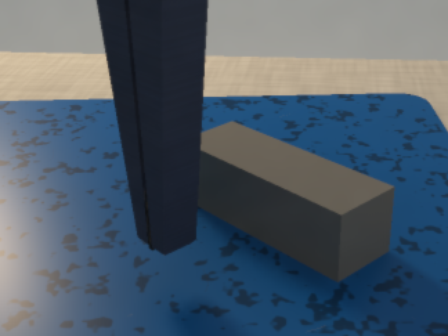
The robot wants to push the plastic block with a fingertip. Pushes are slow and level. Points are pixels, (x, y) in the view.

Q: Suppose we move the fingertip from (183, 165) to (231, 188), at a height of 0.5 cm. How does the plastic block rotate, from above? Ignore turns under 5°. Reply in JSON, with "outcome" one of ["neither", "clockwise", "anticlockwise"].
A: {"outcome": "neither"}
